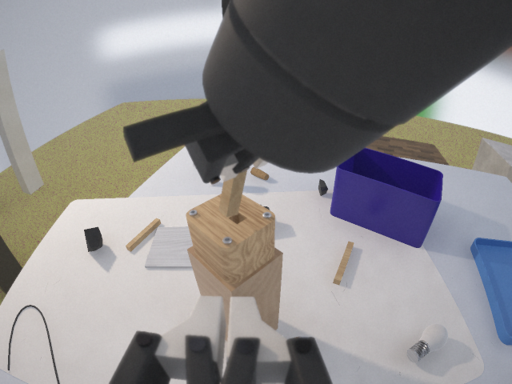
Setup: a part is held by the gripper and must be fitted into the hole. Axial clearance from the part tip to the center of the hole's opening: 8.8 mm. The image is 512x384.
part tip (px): (228, 212)
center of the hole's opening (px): (237, 218)
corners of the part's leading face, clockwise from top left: (218, 209), (230, 207), (237, 214), (226, 217)
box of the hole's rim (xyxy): [228, 212, 247, 224]
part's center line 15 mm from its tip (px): (232, 189)
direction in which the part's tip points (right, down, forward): [-0.20, 0.88, 0.44]
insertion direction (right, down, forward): [0.04, 0.83, 0.55]
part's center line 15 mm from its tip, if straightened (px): (225, 190)
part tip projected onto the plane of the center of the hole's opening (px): (229, 224)
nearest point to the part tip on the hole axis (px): (236, 206)
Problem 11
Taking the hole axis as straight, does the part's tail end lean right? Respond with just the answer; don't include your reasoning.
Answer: yes
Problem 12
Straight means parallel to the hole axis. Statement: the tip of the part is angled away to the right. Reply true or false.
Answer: false
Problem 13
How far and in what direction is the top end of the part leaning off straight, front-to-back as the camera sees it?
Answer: 5° away from the camera
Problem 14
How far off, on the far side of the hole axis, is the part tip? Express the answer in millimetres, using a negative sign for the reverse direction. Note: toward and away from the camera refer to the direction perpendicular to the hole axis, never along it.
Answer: -4.8
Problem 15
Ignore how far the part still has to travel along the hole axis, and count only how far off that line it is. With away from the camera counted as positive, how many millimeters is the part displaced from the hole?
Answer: -4.8 mm
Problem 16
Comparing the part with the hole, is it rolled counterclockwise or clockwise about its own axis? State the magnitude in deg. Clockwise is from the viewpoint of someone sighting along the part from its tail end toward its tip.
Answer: Can't tell exactly from this view: probably between 22° clockwise and 6° counterclockwise. I'd look again from closer, or from another side.
